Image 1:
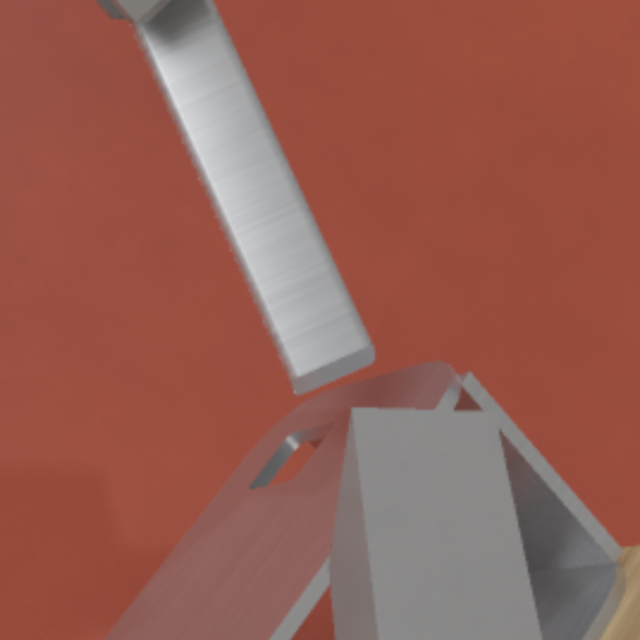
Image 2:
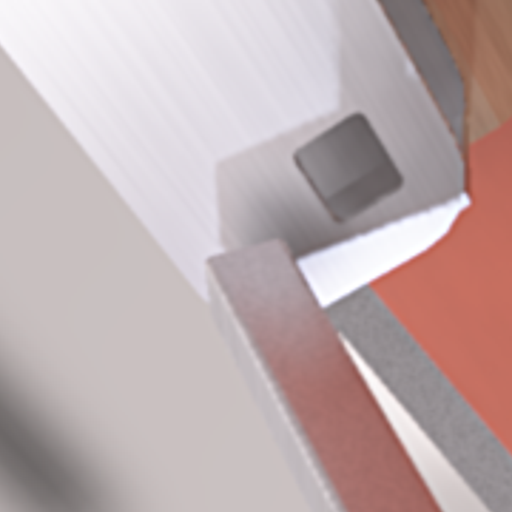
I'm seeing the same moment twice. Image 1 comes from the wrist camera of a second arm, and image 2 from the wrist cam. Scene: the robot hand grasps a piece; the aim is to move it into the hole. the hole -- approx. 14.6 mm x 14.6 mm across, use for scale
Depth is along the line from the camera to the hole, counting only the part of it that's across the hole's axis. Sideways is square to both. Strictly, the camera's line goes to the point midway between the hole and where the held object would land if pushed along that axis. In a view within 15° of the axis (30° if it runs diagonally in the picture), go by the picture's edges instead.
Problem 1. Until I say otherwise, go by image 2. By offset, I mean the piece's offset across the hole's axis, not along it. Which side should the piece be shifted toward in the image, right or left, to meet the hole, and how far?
Right, 10 mm
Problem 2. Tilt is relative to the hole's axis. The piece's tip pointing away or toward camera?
toward
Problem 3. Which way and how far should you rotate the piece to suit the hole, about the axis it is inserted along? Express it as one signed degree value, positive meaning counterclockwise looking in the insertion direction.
+32°
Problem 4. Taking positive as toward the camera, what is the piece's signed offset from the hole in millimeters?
-20 mm
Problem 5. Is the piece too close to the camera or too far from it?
Too far
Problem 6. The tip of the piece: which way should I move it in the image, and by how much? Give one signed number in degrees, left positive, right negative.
-33°
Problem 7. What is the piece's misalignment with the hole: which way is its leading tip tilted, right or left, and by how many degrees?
Left, 33 degrees
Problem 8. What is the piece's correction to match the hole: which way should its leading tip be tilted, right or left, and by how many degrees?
Right, 33 degrees
